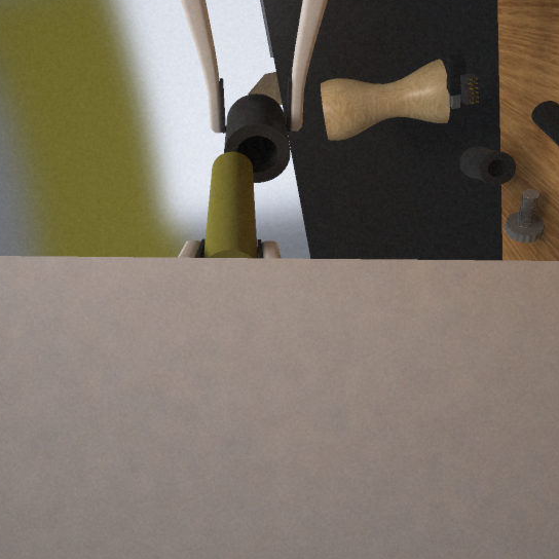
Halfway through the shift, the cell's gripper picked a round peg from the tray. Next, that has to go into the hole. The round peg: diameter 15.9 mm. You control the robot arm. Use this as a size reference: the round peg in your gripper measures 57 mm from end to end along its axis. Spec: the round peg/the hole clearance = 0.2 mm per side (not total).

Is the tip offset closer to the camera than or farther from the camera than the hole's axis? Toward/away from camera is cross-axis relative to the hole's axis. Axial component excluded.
Farther
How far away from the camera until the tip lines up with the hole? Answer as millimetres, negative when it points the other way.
-5
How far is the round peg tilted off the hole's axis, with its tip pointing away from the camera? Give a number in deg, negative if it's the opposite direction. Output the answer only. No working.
0
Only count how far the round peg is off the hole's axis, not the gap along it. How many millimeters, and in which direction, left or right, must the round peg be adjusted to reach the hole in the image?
10 mm, right
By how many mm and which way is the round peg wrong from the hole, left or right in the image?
10 mm left
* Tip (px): [232, 169]
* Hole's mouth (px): [257, 154]
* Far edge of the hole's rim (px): [256, 172]
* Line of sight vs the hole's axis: 28 degrees
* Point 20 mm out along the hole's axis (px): [258, 181]
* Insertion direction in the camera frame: [0.01, -0.54, 0.84]
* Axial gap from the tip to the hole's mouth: 4 mm
